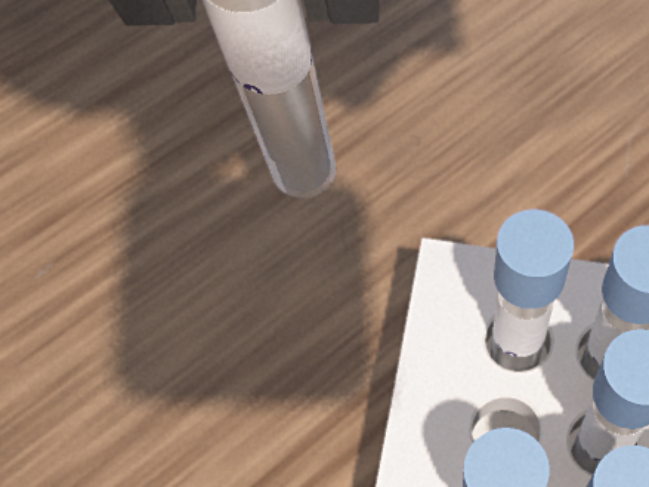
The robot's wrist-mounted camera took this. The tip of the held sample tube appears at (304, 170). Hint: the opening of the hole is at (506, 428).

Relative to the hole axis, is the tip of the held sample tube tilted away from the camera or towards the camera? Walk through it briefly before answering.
If it were straight, the held sample tube would be seen about 34° from end-on
It's seen about 25° from end-on
Its top leans 34 - 25 = 9° towards the camera, so its tip points away from the camera
Answer: Away
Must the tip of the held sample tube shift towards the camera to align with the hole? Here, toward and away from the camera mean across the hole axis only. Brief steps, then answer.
Tip at (304, 170), hole at (506, 428)
Gap along the axis ≈ 37.5 mm
Pushed straight in, it lands at (333, 284)
Its miss has a component of 157.5 px away from the camera
Scale that way ≈ 5.13 px/mm
Offset = 157.5 / 5.13 = 30.7 mm
Answer: Yes
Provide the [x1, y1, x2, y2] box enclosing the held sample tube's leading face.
[275, 144, 333, 197]
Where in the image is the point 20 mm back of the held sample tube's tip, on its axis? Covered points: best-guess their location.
(284, 106)
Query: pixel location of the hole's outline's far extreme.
(502, 396)
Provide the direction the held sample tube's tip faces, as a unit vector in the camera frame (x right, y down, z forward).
[-0.09, 0.24, 0.97]
